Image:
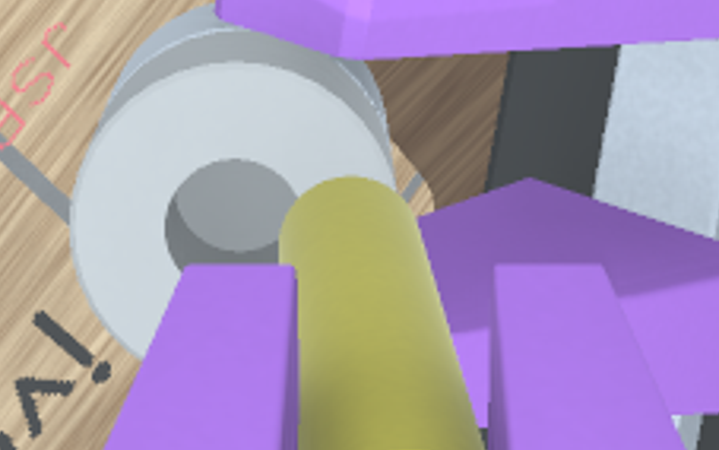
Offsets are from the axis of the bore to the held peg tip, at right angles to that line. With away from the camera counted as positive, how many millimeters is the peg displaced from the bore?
-1.1 mm
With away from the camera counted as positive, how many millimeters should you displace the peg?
1.1 mm
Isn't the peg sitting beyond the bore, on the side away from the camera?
No
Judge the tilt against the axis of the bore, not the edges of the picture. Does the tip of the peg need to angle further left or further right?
Further right
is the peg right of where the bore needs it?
yes
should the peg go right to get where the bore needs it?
no
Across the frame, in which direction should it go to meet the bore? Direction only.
left
